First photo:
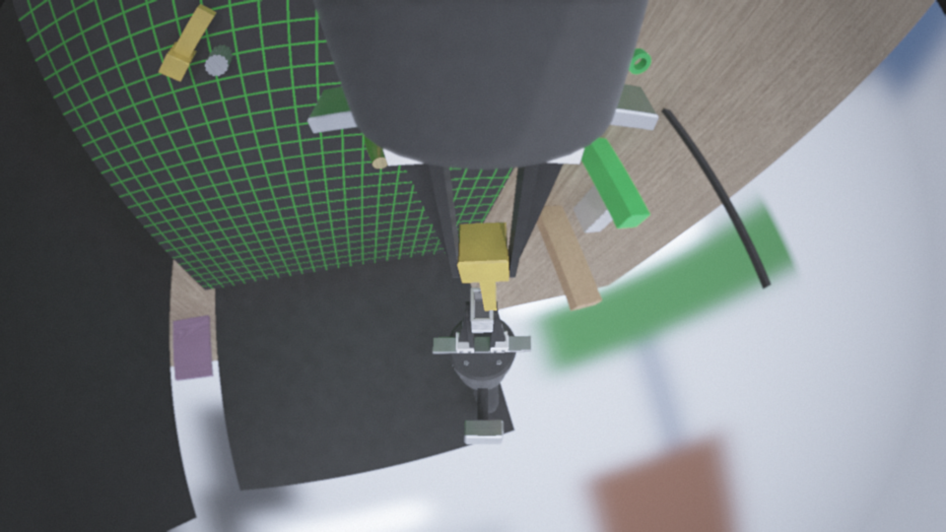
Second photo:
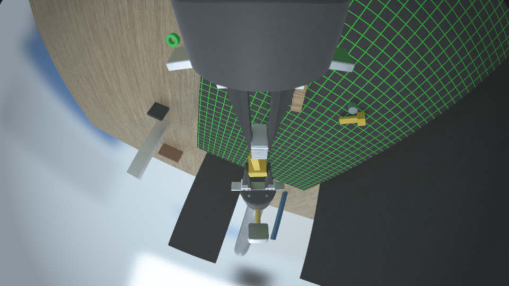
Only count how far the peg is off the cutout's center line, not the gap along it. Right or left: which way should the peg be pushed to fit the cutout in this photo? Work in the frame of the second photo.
It should be pushed to the right.
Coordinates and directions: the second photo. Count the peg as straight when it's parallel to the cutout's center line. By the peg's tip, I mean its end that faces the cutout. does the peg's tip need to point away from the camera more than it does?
yes
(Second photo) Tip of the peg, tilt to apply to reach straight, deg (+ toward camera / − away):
-3°
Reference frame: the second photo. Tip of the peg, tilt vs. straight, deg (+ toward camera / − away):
3°
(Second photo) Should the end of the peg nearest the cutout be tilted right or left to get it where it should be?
right
